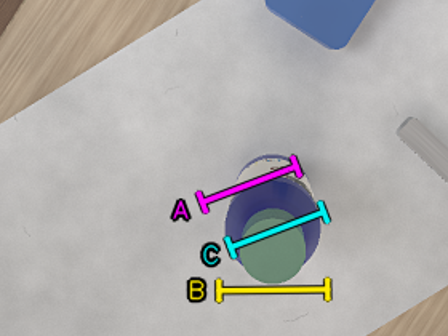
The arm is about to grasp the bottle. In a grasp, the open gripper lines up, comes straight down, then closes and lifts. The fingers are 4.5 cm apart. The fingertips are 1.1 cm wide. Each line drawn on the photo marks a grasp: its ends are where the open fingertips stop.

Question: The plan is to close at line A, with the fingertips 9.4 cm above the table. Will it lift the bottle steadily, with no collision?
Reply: No.
